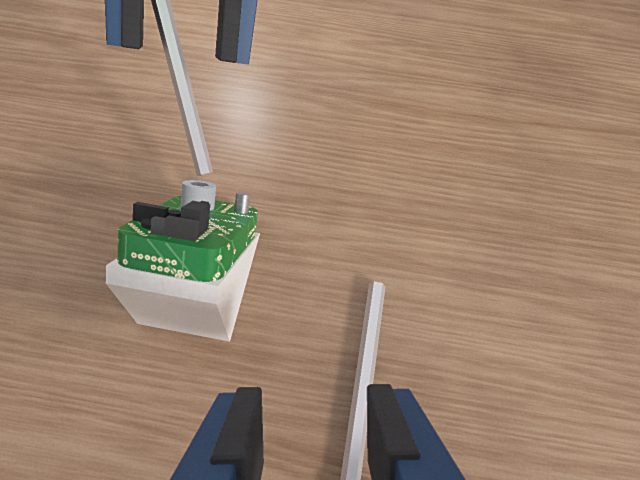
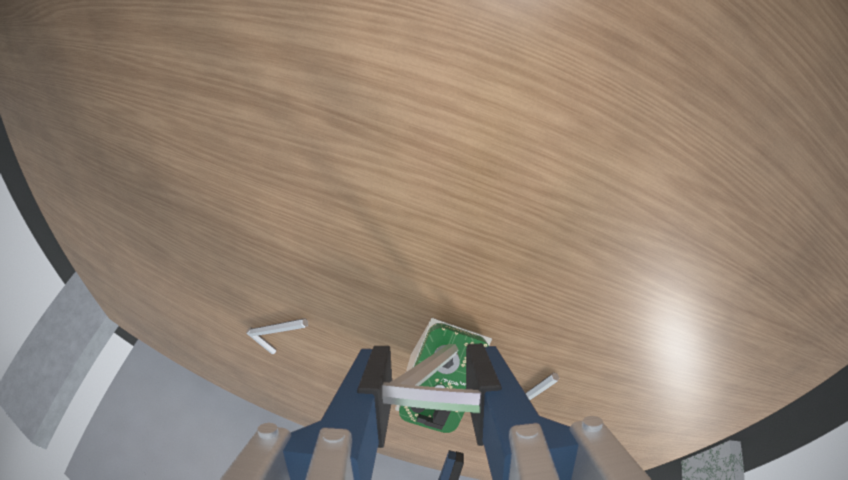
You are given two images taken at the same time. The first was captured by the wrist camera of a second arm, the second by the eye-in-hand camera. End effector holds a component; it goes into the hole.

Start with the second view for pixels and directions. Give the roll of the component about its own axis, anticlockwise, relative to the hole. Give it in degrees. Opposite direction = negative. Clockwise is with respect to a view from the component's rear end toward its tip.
22
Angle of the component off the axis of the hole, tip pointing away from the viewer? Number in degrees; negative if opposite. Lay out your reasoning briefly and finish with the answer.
Tip at (452, 349)
50 mm back along its center line: (418, 374)
If it were straight, that would be at (464, 394)
The difference has a component of 26.2 px toward the viewer
At about 2.56 px/mm, that's 26.2 / 2.56 = 10.2 mm
Its rear end leans asin(10.2 / 50) = 12° that way, so its tip points away from the viewer
Answer: 12
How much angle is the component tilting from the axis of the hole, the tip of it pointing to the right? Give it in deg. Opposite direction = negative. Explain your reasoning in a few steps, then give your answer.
Tip at (452, 349)
50 mm back along its center line: (418, 374)
If it were straight, that would be at (464, 394)
The difference has a component of 40.4 px to the left
At about 2.88 px/mm, that's 40.4 / 2.88 = 14.0 mm
Its rear end leans asin(14.0 / 50) = 16° that way, so its tip points to the right
Answer: 16
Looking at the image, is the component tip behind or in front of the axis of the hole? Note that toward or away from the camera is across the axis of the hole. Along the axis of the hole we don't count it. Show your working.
The second view: tip at (452, 349), hole at (447, 362)
The first view: tip at (205, 174), hole at (199, 184)
Let g be the gap along the axis, d the offset away from the second view's camera, and s the offset to the right in the second view
s ≈ 3.9 mm
In the second view it looks -5.5 mm out along the axis: 0.36 g + 0.93 d - 0.03 s = -5.5
In the first view it looks 4.1 mm out along the axis: 0.98 g - 0.21 d + 0.06 s = 4.1
Solving: g = 2.5 mm, d = -6.8 mm
Answer: in front
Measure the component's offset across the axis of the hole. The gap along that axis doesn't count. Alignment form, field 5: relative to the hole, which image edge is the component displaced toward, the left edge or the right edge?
Right edge
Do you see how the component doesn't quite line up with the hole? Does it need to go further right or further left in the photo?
It needs to go further left.
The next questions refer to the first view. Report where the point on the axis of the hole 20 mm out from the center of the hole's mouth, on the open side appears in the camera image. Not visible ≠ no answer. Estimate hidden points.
(204, 130)
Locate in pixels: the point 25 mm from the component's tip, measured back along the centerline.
(188, 108)
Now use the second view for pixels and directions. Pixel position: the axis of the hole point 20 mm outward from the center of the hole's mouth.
(450, 378)
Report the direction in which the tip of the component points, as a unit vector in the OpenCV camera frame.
[0.29, 0.10, 0.95]
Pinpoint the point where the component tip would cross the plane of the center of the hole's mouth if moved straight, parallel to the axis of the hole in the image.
(451, 347)
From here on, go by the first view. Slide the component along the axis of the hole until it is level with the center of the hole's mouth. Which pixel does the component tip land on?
(204, 180)
